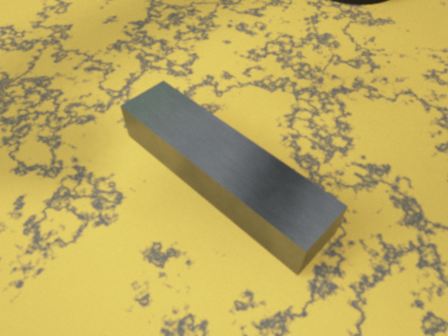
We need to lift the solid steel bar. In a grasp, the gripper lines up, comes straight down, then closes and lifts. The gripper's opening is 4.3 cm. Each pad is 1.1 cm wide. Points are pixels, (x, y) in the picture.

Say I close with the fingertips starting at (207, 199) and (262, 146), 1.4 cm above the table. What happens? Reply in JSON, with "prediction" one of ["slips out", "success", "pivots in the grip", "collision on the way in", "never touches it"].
{"prediction": "success"}
